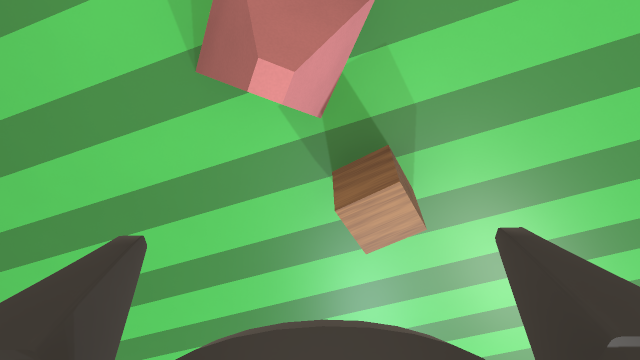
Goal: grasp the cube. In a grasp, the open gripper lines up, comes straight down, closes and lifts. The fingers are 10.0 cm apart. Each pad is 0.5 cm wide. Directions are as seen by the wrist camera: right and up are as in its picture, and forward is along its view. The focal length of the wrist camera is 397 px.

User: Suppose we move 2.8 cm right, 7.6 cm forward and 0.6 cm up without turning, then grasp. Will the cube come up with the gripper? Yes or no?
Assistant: Yes
